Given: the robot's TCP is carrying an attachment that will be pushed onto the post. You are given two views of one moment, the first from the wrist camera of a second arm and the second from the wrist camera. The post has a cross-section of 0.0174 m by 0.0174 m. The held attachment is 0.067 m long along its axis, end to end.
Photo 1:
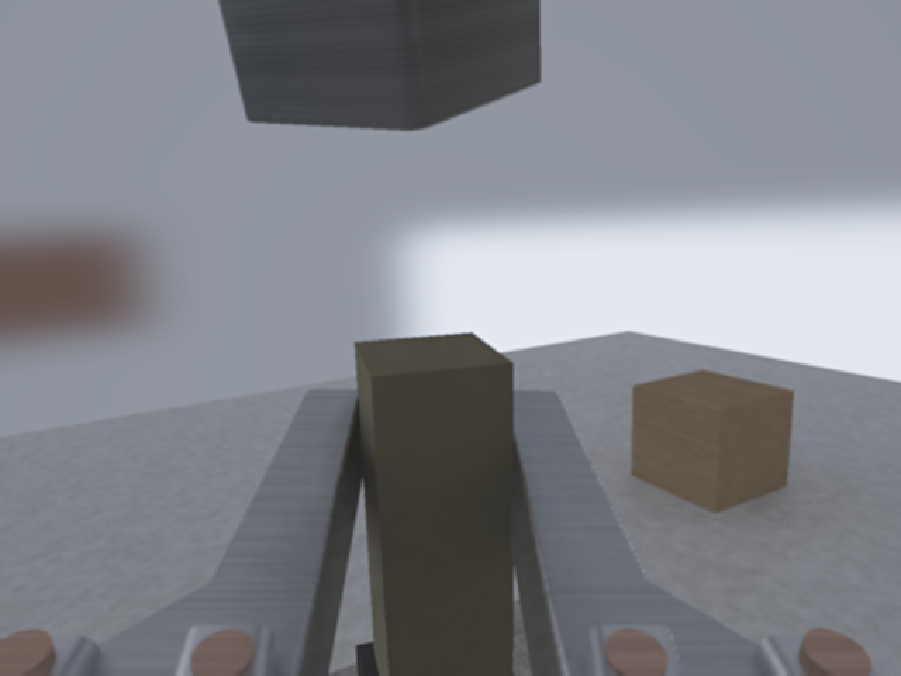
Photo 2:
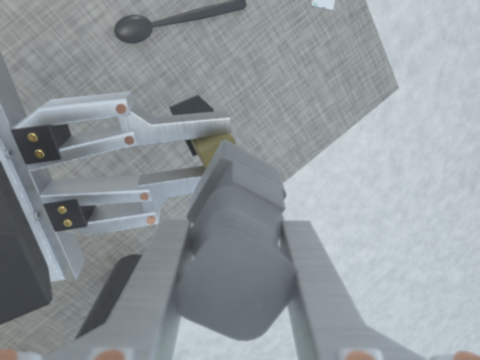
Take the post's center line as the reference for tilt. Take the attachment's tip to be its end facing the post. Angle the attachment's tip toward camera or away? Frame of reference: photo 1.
toward
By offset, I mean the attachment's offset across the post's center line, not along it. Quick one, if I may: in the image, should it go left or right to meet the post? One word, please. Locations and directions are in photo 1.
right
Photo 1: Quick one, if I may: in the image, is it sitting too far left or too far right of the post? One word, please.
left
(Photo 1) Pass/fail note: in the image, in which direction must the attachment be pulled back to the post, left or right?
Right
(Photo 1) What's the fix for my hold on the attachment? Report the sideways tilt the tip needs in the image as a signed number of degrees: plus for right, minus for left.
-5°
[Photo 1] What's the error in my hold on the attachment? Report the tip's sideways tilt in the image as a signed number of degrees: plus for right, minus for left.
5°
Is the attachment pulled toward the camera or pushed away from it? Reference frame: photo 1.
pulled
